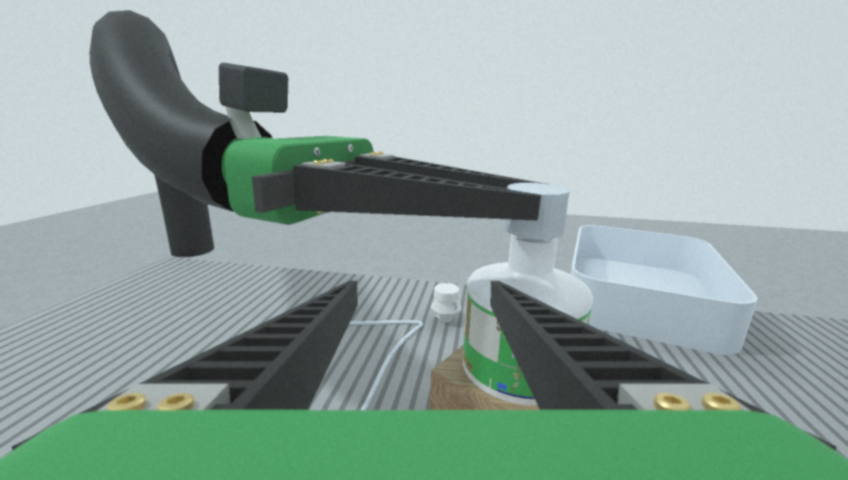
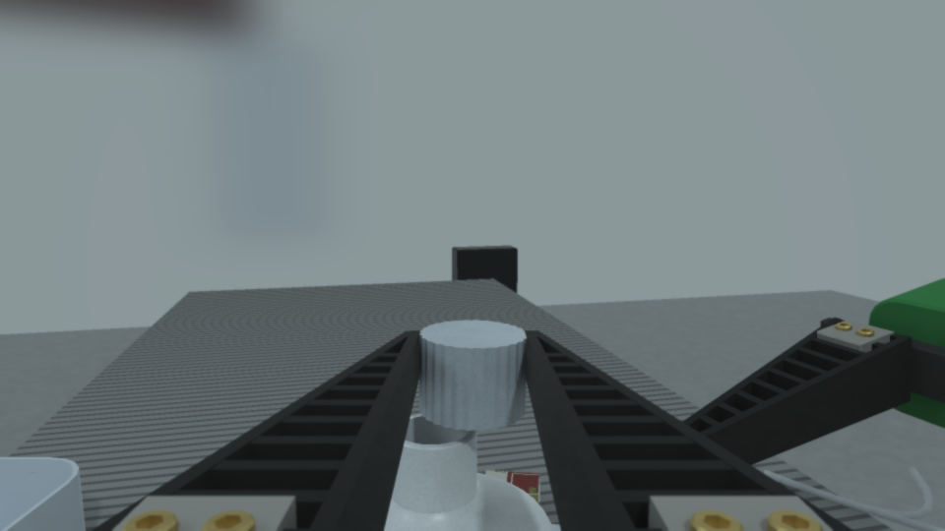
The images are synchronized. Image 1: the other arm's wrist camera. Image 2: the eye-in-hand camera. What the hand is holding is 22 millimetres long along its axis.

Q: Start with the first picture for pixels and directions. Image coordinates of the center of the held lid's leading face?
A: [533, 230]
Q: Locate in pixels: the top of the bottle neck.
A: [534, 235]
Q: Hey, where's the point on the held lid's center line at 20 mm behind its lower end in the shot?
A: [537, 192]
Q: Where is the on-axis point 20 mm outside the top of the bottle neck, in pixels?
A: [538, 199]
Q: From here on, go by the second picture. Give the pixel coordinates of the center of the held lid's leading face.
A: [472, 408]
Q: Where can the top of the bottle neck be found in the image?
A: [433, 429]
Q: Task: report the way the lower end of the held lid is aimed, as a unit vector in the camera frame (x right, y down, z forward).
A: [-0.02, 0.99, 0.15]
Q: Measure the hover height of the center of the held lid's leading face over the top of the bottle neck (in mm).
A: 5.9 mm
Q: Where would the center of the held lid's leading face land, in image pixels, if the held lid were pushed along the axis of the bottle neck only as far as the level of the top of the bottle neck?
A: [472, 428]
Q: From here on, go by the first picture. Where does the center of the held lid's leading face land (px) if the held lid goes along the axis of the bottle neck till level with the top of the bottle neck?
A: [532, 241]
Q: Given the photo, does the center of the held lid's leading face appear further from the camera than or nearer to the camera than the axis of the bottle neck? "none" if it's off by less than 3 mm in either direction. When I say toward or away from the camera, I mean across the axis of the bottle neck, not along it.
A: Nearer
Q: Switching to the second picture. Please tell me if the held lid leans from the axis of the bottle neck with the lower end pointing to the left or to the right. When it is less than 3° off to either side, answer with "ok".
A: ok
